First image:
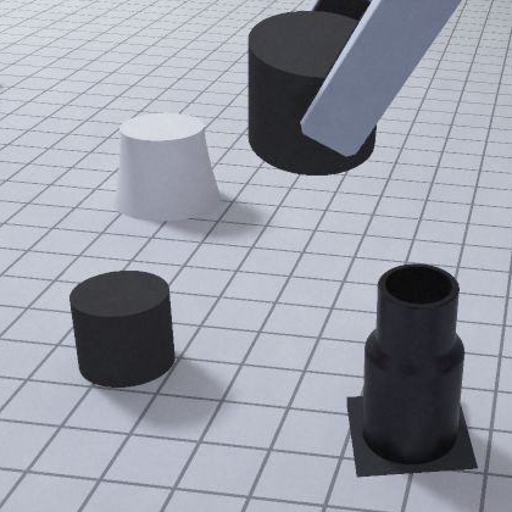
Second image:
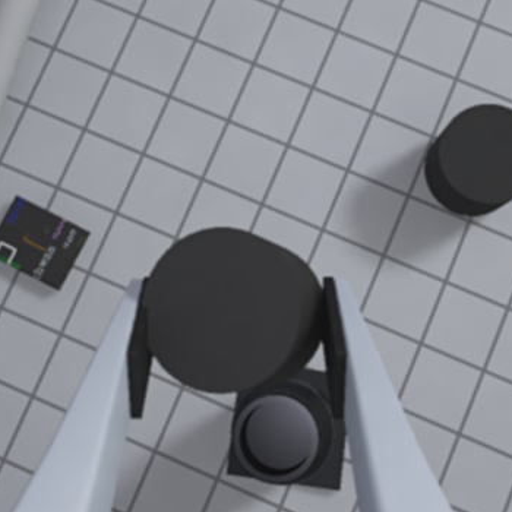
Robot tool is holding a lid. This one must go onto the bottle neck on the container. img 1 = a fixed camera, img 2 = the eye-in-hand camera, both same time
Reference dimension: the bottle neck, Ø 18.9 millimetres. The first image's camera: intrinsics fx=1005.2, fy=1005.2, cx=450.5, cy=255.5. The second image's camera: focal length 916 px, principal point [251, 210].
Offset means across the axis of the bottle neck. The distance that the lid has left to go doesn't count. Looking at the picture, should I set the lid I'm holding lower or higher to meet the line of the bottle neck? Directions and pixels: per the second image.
lower

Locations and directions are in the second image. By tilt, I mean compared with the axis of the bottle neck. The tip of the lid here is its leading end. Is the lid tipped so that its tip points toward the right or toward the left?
Its tip points toward the right.

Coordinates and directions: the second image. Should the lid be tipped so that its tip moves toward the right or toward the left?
Its tip should move toward the left.
